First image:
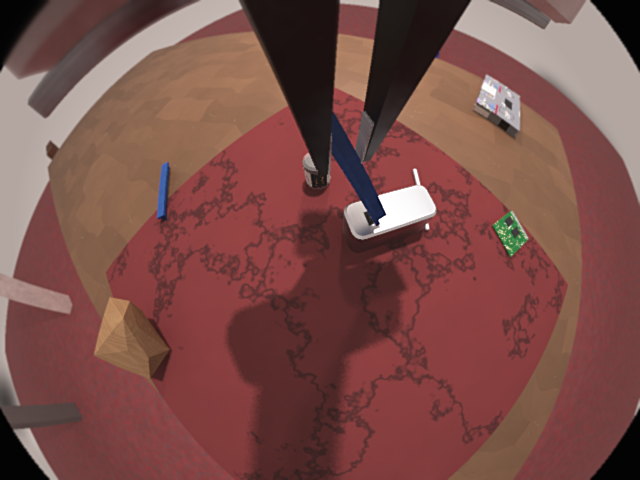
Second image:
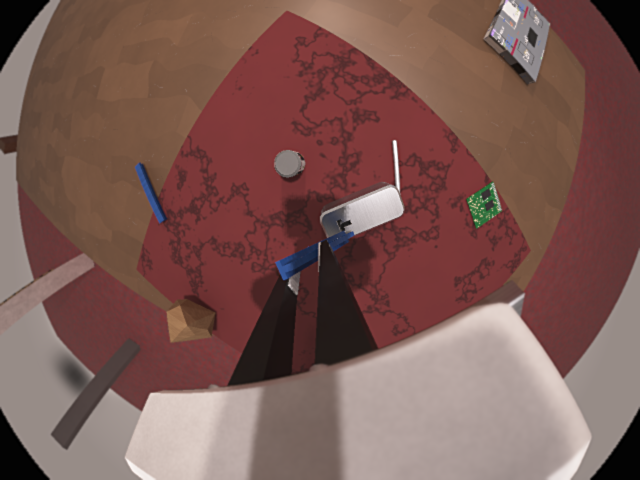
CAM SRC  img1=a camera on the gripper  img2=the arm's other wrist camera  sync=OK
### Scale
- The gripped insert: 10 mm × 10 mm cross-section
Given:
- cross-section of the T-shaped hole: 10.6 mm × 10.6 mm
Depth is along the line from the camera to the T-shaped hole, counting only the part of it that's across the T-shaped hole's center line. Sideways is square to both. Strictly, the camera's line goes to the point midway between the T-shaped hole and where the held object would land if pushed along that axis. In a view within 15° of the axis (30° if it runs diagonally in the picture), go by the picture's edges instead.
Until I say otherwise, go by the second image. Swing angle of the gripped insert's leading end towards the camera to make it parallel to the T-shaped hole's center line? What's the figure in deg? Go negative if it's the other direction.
11

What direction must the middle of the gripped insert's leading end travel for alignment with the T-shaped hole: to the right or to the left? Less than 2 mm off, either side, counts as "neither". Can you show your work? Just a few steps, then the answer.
Leading end at (348, 235), T-shaped hole at (344, 224)
Gap along the axis ≈ 11.3 mm
Pushed straight in, it lands at (347, 231)
Its miss has a component of 1.5 px to the right
Scale that way ≈ 1.19 px/mm
Offset = 1.5 / 1.19 = 1.3 mm
Answer: neither

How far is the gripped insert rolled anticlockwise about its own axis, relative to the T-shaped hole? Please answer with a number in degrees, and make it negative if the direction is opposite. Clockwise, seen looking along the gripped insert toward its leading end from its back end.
5

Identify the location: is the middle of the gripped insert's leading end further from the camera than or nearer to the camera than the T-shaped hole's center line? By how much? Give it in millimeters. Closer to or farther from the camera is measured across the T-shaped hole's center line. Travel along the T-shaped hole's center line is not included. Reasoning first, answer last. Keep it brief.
The second image: leading end at (348, 235), T-shaped hole at (344, 224)
The first image: leading end at (379, 217), T-shaped hole at (373, 216)
Let g be the gap along the axis, d the offset away from the second image's camera, and s the offset to the right in the second image
s ≈ 1.3 mm
In the second image it looks 8.9 mm out along the axis: 0.27 g + 0.96 d - 0.01 s = 8.9
In the first image it looks 1.1 mm out along the axis: 0.46 g - 0.78 d + 0.42 s = 1.1
Solving: g = 11.5 mm, d = 6.1 mm
Answer: 6.1 mm further

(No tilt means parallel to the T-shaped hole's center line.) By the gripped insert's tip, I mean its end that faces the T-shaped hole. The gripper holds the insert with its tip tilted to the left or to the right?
The tip is tilted to the right.

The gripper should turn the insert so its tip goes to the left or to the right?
So the tip goes to the left.
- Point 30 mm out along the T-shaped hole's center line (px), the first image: (381, 194)
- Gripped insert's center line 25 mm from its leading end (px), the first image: (367, 195)
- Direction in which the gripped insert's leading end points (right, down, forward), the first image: [0.47, 0.42, 0.77]
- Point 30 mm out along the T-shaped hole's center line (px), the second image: (346, 235)
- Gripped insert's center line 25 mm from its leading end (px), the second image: (335, 242)
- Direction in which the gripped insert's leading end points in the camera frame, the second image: [0.49, -0.22, 0.85]
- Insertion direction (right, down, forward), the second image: [0.06, -0.33, 0.94]
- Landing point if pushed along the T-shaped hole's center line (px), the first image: (376, 224)

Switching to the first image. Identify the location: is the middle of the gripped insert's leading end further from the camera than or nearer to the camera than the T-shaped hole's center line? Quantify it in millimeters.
4.6 mm nearer

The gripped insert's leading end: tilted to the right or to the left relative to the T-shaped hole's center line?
Right
